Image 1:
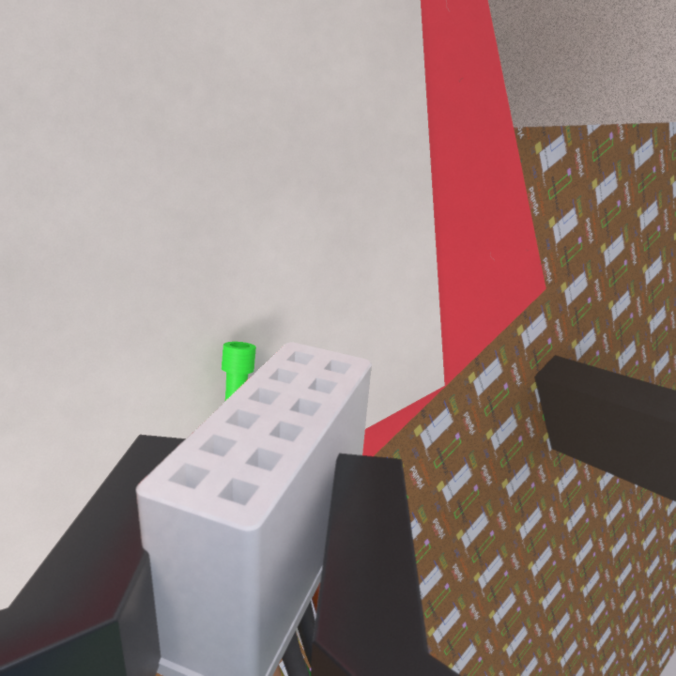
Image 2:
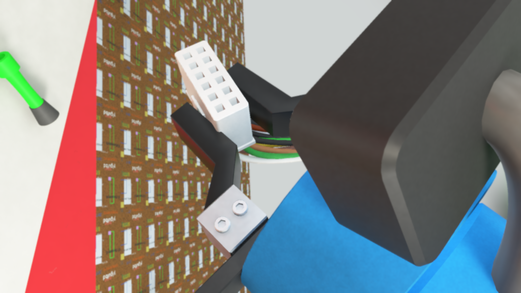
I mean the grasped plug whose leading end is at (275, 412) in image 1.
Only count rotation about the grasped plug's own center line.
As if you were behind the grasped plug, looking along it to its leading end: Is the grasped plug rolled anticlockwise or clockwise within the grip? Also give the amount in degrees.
Anticlockwise, 16 deg

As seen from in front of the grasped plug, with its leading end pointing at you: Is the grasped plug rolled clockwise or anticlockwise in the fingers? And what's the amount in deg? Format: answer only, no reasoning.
Clockwise, 16 deg

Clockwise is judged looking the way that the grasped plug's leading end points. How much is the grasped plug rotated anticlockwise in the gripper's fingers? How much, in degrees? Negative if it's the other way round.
16

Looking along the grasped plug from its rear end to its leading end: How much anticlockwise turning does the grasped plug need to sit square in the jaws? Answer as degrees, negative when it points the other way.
-16

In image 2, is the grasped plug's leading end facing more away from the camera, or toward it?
Toward
